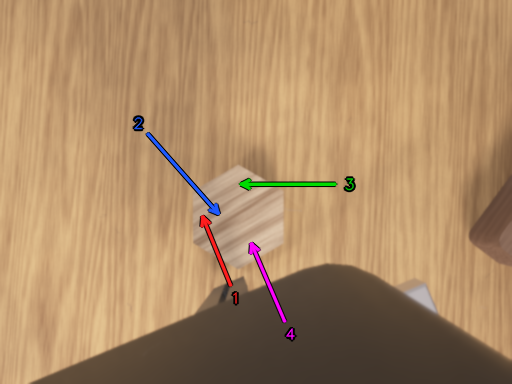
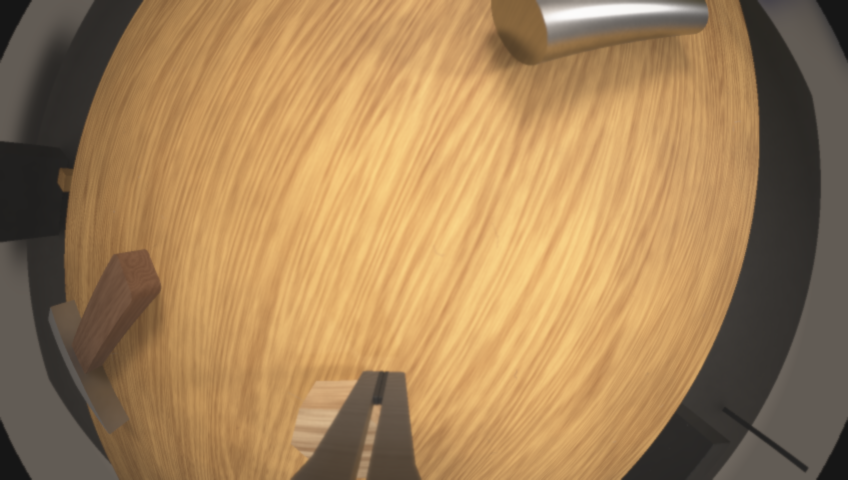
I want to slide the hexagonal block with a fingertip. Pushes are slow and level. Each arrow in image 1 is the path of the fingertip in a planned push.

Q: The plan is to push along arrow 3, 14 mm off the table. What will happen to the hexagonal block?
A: It slides, and turns counterclockwise by about 35° (seen from above).
